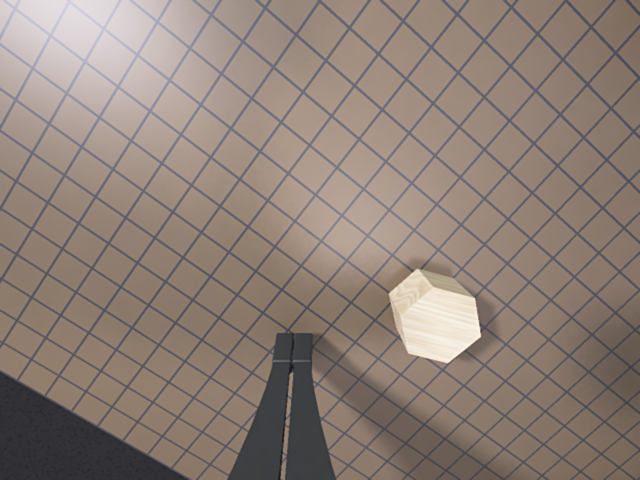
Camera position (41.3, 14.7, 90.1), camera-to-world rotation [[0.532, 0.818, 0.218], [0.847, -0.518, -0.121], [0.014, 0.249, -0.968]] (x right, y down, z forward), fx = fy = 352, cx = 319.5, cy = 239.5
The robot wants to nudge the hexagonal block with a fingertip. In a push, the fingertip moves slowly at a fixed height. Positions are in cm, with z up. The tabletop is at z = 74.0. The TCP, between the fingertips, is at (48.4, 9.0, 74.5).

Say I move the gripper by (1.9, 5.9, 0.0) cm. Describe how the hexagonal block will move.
It slides along with almost no turn.

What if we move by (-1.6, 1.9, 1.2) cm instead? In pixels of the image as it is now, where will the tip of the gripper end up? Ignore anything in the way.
(309, 304)
